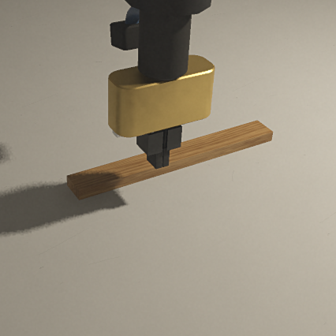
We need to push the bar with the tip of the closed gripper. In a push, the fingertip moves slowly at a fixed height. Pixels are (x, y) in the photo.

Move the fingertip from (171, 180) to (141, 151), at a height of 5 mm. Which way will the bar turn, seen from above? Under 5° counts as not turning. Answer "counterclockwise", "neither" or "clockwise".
clockwise
